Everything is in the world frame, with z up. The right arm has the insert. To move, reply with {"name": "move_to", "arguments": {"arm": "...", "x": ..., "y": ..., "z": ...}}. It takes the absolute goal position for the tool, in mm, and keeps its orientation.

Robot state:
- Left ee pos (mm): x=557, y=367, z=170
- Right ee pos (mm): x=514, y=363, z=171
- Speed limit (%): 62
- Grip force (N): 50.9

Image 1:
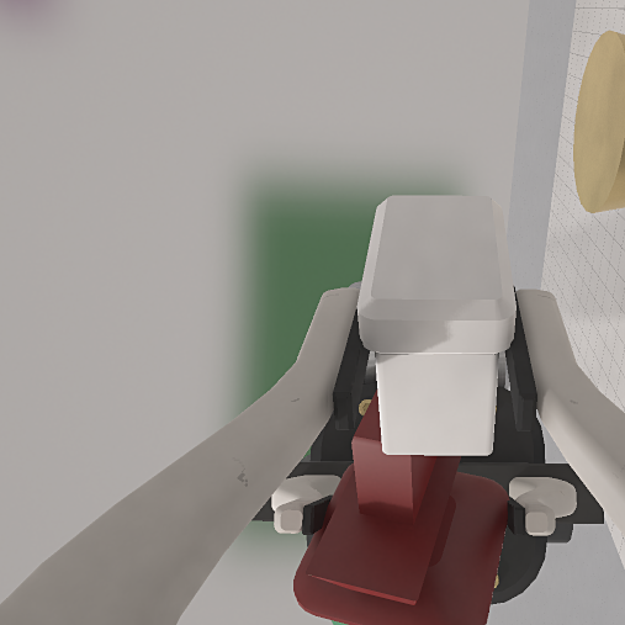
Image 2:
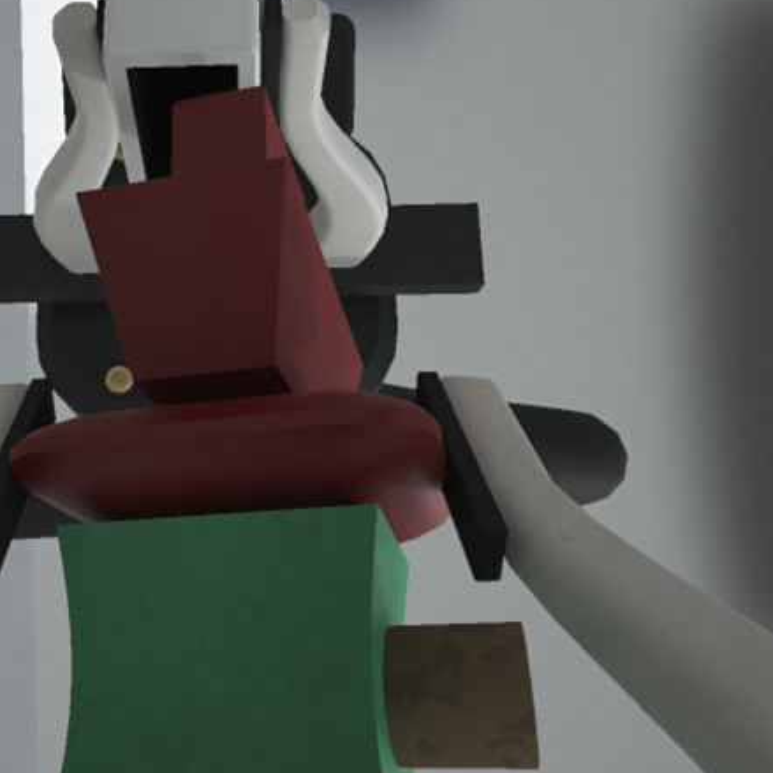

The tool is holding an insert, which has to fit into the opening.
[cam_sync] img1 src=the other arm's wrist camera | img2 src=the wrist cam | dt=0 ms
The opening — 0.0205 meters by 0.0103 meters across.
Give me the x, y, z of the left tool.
x=557, y=367, z=170
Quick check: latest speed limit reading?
62%
